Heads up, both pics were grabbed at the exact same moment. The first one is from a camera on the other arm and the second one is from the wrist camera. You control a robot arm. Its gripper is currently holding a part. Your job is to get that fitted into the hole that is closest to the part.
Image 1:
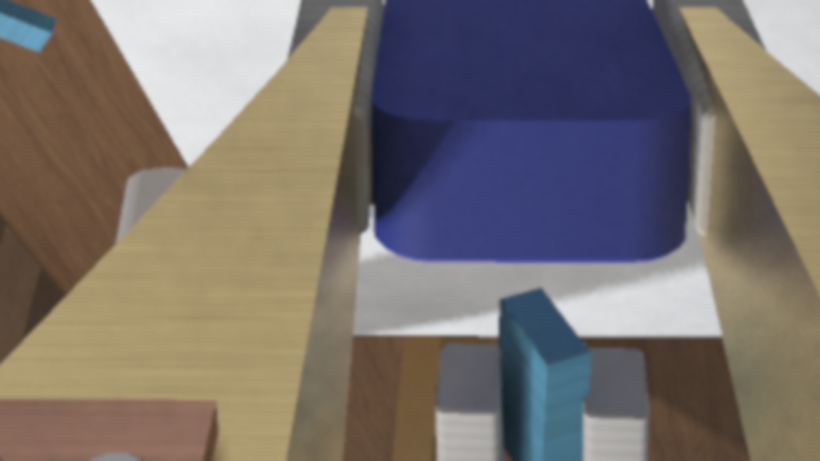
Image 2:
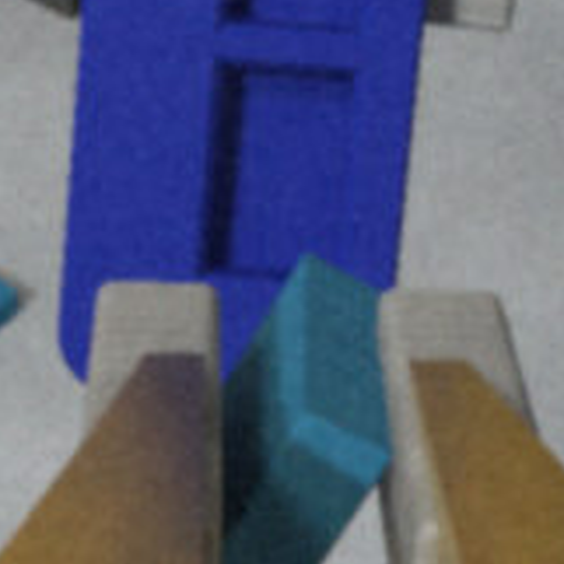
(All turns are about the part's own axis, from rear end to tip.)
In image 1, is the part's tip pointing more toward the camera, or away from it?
toward
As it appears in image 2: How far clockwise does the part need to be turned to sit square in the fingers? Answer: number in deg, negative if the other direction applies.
-28
